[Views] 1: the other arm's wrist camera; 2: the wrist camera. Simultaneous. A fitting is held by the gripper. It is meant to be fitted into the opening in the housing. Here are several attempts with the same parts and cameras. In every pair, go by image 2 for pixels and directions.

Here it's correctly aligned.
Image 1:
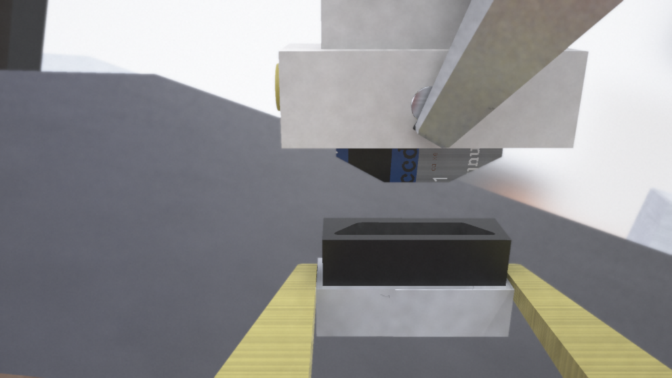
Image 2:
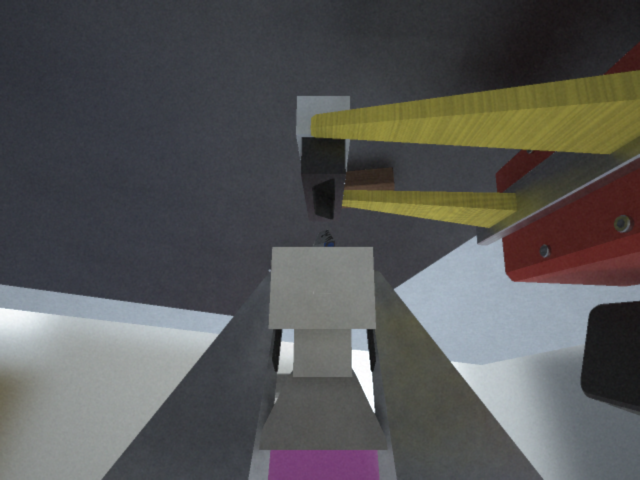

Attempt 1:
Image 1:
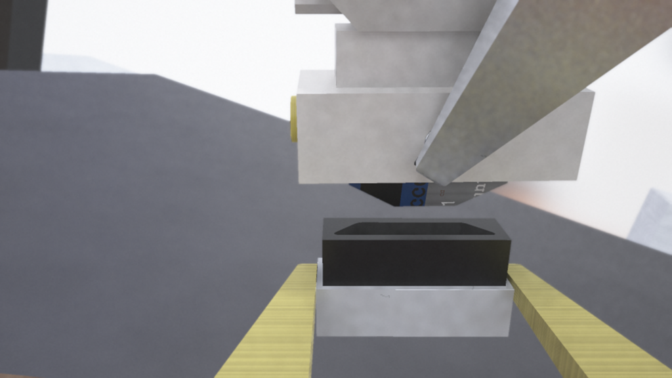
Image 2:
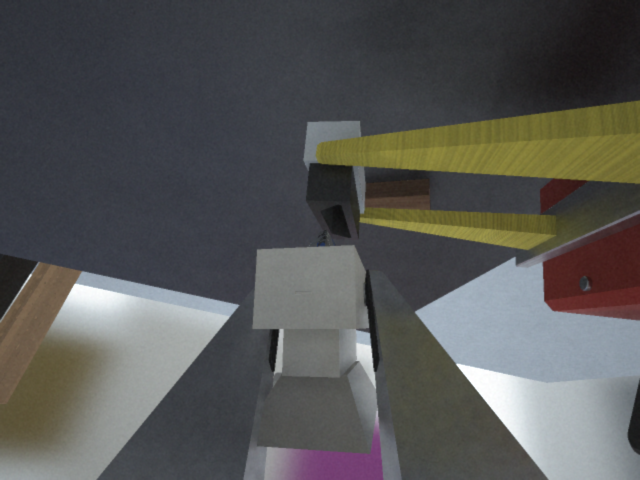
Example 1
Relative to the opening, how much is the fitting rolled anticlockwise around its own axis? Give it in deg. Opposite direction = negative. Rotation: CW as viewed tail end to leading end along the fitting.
1.8
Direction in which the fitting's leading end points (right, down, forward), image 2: [0.00, -0.96, 0.26]

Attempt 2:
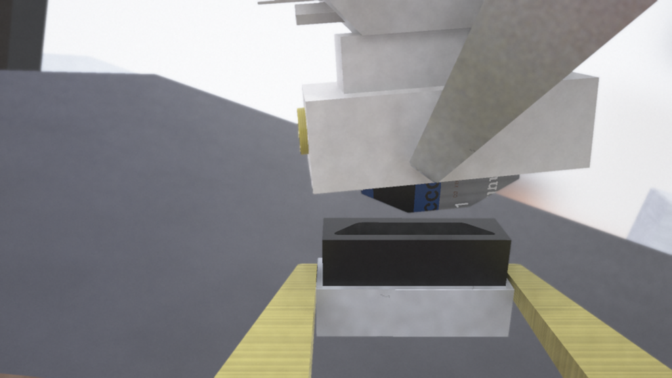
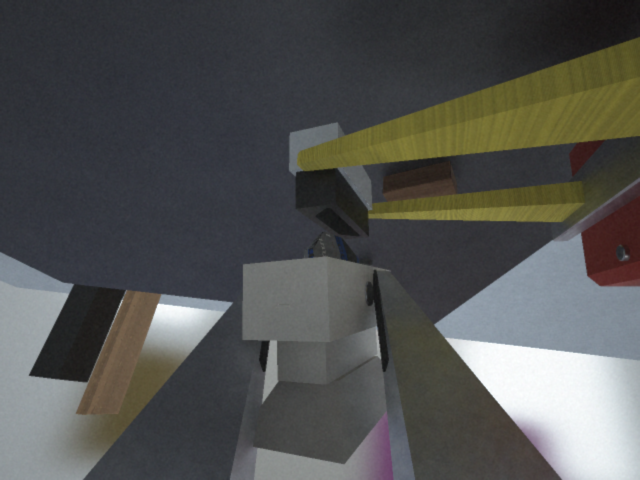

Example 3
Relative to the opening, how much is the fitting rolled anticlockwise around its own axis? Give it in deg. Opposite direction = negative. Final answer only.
5.4
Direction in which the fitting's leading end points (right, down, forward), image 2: [-0.04, -0.98, 0.18]

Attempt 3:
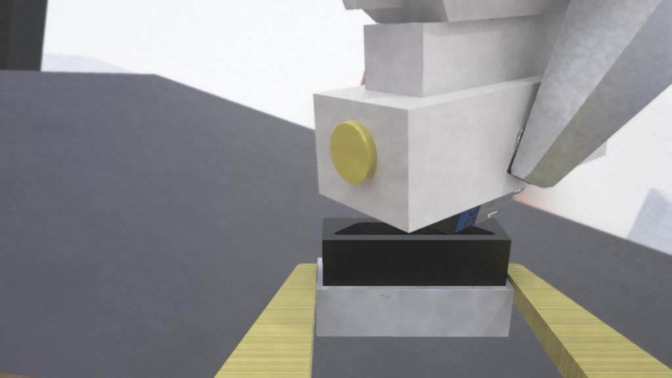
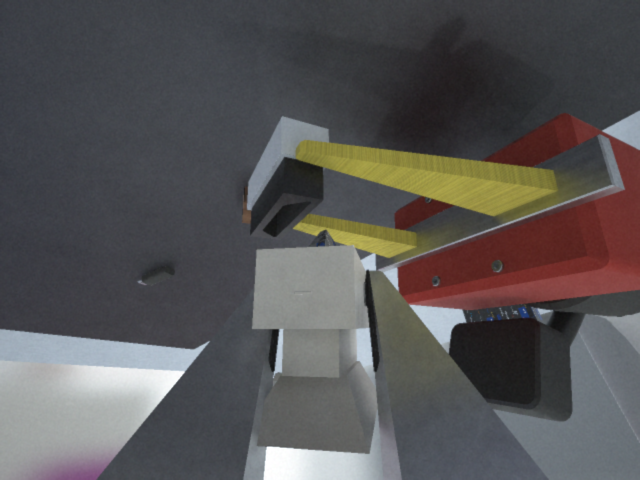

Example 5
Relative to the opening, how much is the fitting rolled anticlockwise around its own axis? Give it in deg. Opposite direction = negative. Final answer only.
36.3
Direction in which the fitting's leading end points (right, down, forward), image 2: [0.00, -0.96, 0.26]

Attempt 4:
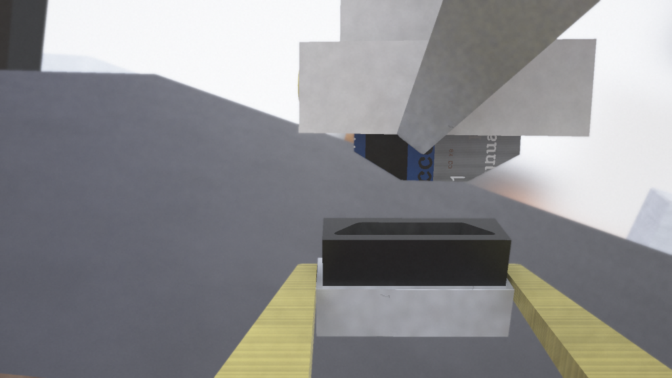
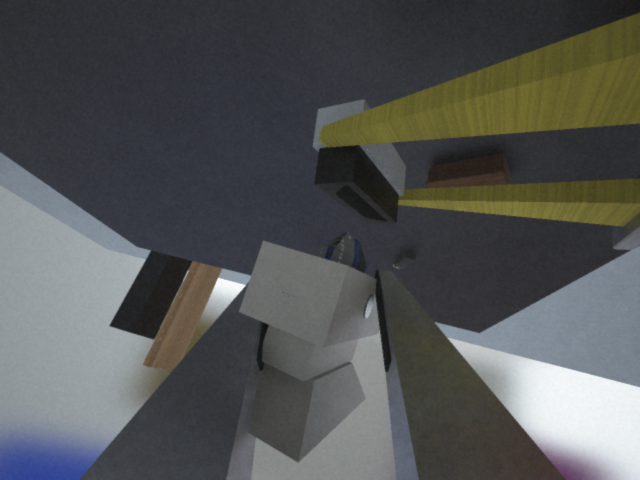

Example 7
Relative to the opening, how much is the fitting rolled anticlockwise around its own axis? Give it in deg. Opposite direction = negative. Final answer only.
-7.6
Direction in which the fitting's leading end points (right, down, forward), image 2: [0.30, -0.95, 0.11]

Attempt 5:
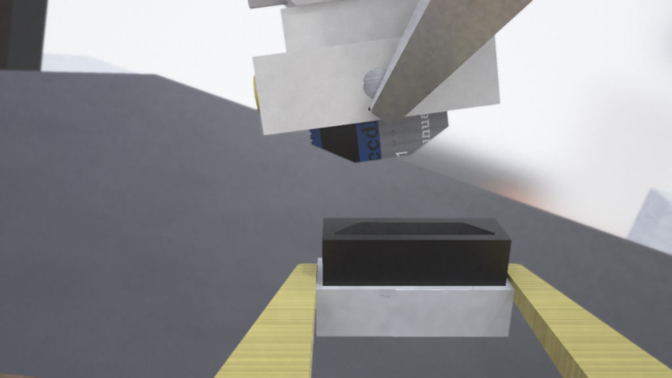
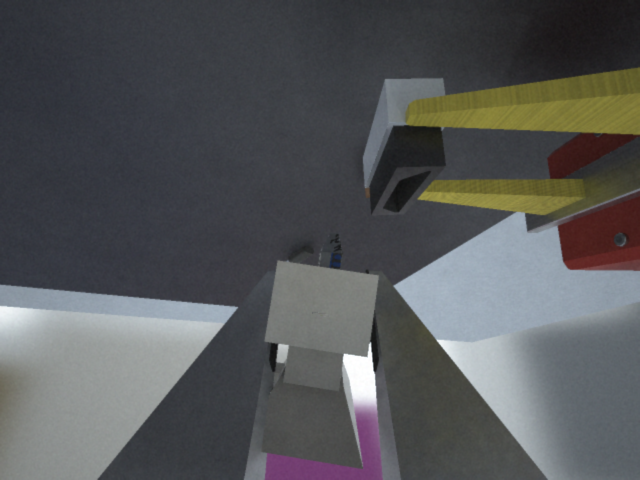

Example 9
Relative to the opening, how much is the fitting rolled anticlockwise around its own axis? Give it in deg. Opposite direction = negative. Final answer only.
1.9
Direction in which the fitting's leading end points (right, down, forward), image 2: [0.15, -0.98, 0.09]
